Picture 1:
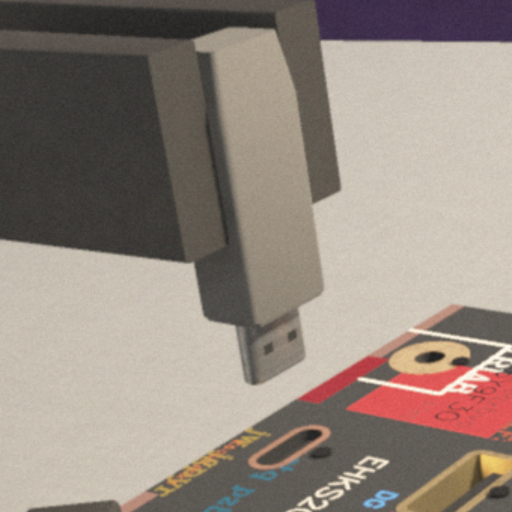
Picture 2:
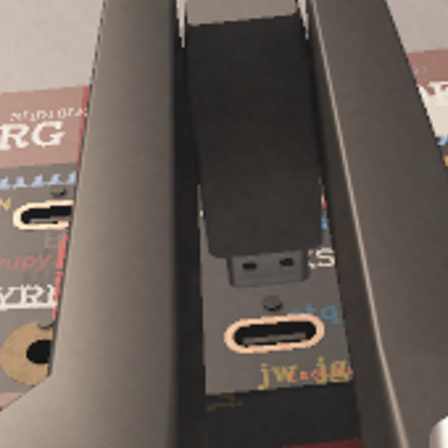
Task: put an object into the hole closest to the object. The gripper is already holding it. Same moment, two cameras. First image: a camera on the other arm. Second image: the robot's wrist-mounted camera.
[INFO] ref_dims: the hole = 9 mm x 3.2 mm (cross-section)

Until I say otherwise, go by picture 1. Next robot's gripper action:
It's lined up and straight, so slide it straight in.
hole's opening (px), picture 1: (289, 447)
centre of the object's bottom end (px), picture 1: (276, 370)
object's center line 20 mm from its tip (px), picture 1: (244, 182)
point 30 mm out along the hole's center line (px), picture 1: (243, 170)
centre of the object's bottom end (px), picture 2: (269, 278)
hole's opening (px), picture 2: (274, 333)
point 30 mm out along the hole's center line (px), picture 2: (253, 115)
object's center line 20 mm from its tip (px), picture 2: (253, 127)
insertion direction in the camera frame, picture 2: [0.10, 0.86, 0.49]
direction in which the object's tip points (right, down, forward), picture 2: [0.11, 0.86, 0.49]
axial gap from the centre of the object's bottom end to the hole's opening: 9 mm
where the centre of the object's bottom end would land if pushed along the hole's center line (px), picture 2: (275, 334)
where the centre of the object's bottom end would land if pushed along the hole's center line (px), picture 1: (289, 447)
